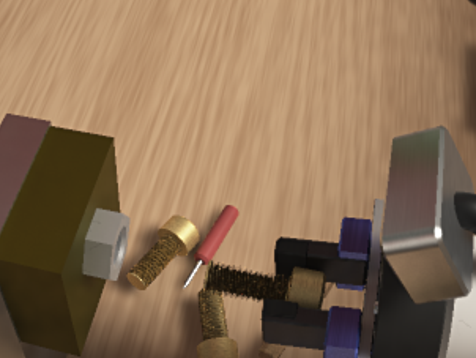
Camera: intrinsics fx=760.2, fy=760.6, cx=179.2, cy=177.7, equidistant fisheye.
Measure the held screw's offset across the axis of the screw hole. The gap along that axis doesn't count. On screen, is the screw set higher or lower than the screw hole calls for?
lower

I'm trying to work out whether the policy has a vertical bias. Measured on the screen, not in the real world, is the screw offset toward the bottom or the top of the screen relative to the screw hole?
Bottom

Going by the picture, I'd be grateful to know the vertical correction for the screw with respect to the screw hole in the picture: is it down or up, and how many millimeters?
Up, 4.4 mm
